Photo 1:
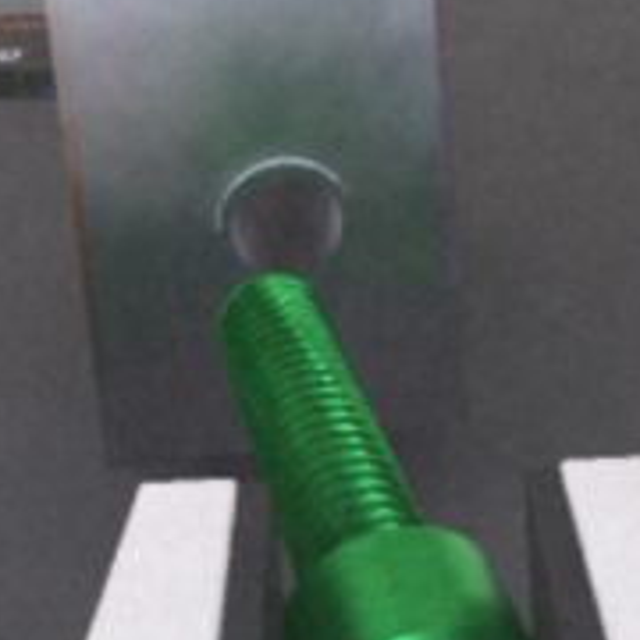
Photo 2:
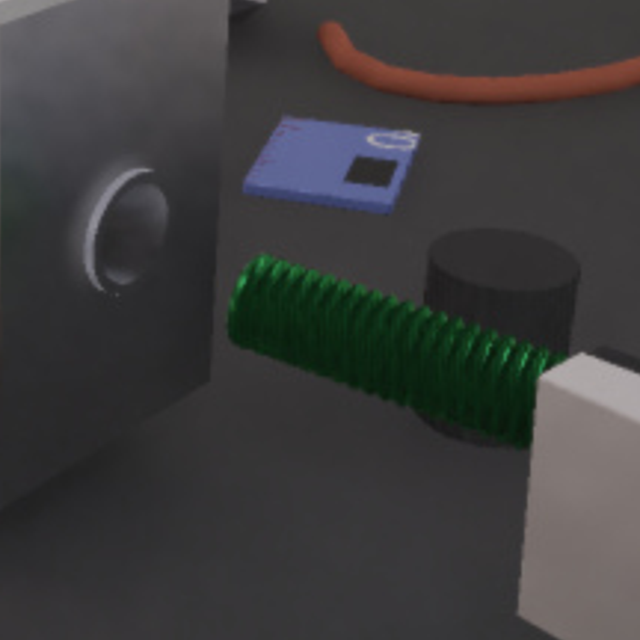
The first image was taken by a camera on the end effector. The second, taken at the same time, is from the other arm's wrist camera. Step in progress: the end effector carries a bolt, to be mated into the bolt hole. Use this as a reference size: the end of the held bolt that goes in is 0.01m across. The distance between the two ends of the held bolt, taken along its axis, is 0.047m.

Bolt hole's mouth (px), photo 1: (286, 226)
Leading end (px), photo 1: (270, 320)
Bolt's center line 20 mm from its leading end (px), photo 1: (325, 460)
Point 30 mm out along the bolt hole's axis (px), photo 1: (317, 392)
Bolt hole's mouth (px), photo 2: (134, 233)
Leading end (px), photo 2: (248, 298)
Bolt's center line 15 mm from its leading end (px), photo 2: (391, 349)
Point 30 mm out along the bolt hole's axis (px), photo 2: (383, 326)
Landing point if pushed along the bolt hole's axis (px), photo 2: (117, 248)
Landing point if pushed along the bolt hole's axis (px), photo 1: (258, 236)

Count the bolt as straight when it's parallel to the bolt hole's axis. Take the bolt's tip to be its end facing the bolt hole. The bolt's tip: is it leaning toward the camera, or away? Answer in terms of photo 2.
toward

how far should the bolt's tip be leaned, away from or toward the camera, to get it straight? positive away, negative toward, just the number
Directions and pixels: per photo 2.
+8°

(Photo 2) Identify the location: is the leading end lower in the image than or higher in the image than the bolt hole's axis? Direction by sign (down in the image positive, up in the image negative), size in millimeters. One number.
2

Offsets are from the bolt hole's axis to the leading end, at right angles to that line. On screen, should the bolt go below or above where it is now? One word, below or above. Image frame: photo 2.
above

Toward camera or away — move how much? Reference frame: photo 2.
2 mm away from the camera.

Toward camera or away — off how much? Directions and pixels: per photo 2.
2 mm toward the camera.

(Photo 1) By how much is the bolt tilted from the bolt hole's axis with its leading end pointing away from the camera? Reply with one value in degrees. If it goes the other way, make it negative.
-3

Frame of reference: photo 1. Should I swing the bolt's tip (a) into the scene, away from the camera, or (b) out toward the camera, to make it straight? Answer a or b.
a
